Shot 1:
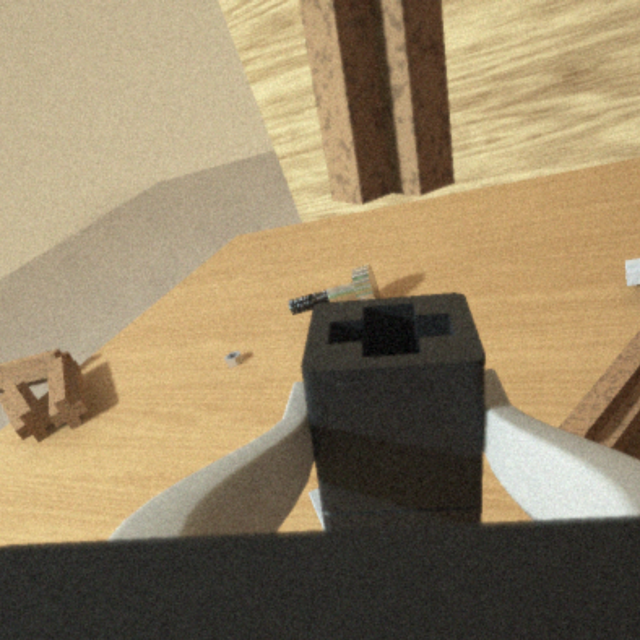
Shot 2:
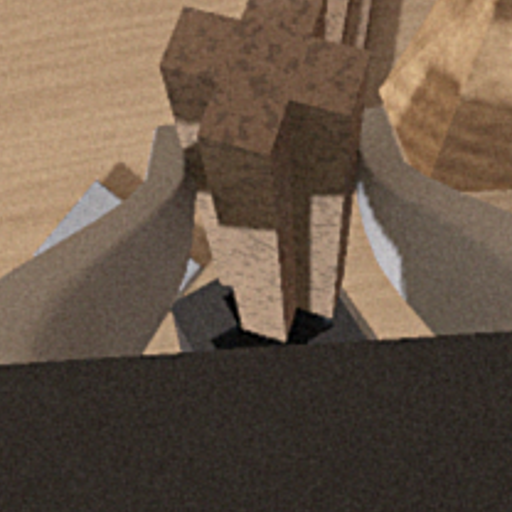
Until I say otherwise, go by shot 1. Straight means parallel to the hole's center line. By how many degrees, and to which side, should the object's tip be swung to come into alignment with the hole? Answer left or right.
4 degrees, left
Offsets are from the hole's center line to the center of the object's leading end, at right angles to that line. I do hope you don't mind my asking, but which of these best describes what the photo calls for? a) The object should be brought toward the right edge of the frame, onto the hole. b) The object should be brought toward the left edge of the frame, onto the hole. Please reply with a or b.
b
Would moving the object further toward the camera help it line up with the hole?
Yes
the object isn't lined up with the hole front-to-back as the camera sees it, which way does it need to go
forward, toward the camera
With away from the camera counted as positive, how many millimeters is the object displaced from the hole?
1.5 mm
